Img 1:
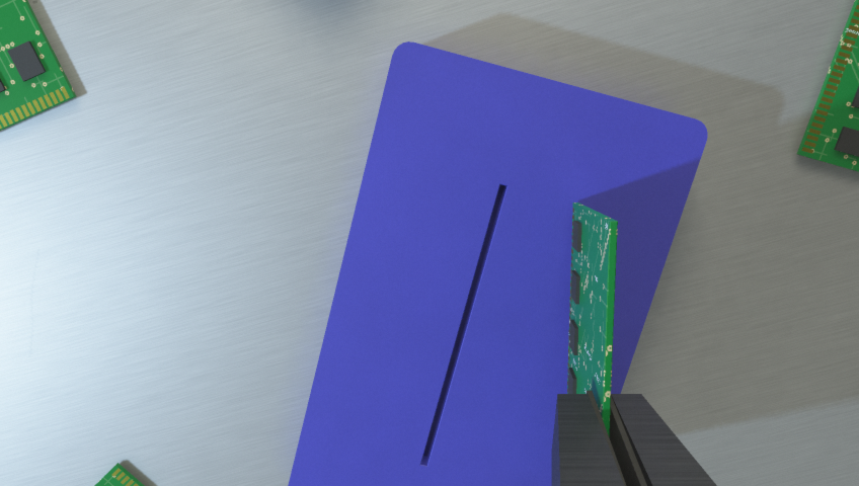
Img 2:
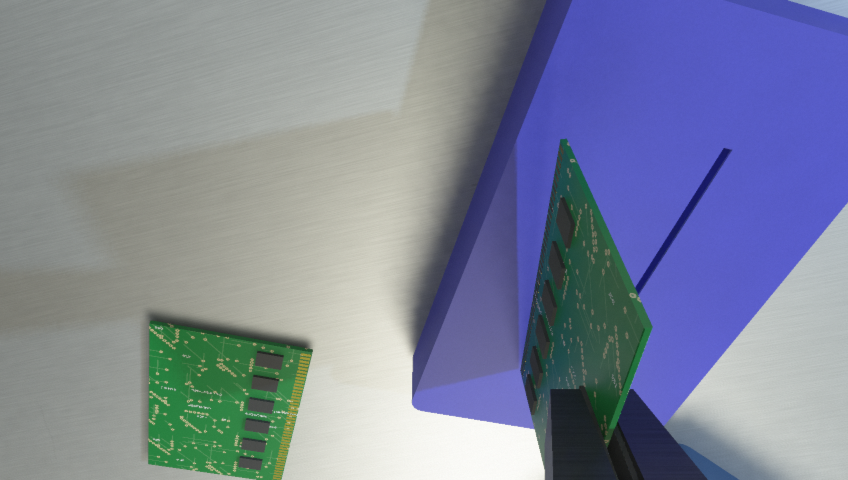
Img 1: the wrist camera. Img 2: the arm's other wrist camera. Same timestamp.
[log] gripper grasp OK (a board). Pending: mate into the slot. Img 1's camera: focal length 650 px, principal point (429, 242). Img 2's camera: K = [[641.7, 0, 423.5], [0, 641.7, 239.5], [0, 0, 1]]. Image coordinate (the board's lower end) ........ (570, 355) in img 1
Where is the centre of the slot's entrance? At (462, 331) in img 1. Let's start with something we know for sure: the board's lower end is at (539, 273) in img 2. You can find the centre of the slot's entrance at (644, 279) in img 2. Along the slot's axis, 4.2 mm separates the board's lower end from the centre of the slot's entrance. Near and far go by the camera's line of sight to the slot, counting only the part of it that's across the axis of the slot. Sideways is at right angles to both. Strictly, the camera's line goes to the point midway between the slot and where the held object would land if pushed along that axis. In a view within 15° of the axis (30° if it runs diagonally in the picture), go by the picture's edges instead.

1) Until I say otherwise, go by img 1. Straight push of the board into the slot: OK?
Not yet. Swing the board's back end 3 degrees to the right and 6 degrees further from the camera, pivoting on its leading end. Twist it 15 degrees clockwise, as seen from its back end. Shift the board 28.0 mm to the left and 17.3 mm nearer to the camera. Then slide it straight in.

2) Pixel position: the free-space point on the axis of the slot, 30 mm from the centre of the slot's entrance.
(467, 369)

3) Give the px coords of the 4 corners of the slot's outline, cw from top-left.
(498, 190), (505, 192), (428, 461), (422, 459)

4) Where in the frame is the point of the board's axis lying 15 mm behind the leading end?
(577, 371)

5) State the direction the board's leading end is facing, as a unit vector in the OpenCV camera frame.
[0.09, -0.13, 0.99]

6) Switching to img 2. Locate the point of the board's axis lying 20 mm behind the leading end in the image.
(556, 327)

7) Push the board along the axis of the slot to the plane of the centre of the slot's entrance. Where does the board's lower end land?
(537, 264)

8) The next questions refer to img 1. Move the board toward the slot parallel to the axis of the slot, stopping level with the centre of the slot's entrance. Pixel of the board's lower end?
(567, 350)
